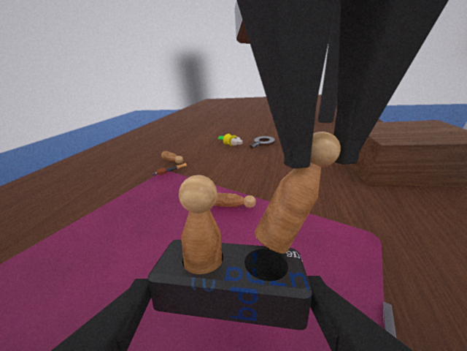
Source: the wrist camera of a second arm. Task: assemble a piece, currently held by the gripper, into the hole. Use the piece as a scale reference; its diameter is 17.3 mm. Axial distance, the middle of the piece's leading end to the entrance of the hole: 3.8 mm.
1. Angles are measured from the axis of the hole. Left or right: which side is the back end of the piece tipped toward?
Right
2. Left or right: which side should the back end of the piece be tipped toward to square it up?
Left
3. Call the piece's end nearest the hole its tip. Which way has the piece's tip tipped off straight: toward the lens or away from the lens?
Toward the lens, by 12.2°.
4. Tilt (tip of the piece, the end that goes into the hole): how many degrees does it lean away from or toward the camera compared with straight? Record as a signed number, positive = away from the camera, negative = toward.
-12.2°
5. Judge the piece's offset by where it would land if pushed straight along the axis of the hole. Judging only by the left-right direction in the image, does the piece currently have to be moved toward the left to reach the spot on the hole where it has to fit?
Yes
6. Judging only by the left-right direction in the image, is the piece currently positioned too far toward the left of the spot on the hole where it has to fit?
No
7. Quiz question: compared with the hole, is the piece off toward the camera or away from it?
Away from it
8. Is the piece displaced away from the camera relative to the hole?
Yes
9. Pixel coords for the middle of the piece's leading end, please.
[270, 241]
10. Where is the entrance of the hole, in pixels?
[265, 263]
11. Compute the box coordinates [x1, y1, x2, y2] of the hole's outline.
[244, 249, 288, 281]
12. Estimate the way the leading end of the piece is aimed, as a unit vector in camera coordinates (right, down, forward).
[-0.41, 0.89, 0.17]
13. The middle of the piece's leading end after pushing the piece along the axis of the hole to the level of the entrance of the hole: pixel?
[269, 248]
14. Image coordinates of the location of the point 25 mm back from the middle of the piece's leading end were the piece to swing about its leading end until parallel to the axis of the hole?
[272, 193]
